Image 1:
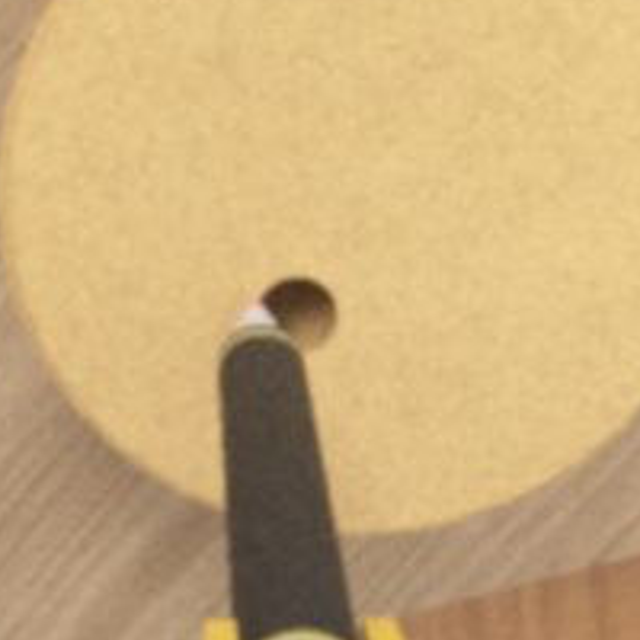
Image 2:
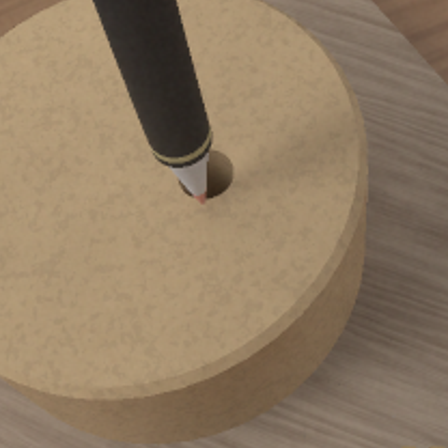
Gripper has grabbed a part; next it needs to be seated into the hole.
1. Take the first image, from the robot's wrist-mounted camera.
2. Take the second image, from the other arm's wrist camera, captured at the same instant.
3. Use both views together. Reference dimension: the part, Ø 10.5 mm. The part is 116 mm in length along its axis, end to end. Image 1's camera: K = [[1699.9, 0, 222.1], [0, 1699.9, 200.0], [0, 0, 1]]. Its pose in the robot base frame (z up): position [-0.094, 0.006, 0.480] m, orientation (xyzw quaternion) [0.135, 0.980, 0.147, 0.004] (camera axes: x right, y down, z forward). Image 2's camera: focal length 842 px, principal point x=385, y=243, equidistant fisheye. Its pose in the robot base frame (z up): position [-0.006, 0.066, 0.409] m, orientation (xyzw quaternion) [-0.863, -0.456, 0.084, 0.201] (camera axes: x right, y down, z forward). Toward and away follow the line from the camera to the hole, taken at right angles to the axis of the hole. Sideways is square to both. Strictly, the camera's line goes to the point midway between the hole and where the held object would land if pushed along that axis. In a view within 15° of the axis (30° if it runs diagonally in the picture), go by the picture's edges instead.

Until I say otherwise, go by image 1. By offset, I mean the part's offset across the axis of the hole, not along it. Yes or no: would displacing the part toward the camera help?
No
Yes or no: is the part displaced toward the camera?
Yes
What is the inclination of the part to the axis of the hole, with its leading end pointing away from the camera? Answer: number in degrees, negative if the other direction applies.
+1
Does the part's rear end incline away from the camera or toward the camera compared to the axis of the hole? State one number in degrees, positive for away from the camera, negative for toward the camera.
-1
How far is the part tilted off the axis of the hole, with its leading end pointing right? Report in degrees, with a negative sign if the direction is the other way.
0
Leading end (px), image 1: x=253, y=302
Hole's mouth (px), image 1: x=296, y=315
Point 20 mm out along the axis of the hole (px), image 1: x=308, y=374
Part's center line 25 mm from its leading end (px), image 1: x=262, y=374
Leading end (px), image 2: x=202, y=201
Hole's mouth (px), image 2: x=205, y=174
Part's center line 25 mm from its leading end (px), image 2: x=178, y=131
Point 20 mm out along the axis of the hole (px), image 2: x=188, y=116
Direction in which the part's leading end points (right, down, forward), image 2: [-0.03, 0.42, 0.91]
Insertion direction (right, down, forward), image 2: [-0.04, 0.42, 0.90]
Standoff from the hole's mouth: 0 mm
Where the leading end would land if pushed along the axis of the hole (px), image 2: x=202, y=202
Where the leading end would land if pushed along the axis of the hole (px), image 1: x=253, y=302
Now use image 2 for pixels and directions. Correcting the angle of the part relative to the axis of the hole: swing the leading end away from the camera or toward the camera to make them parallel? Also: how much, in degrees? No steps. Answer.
0 deg
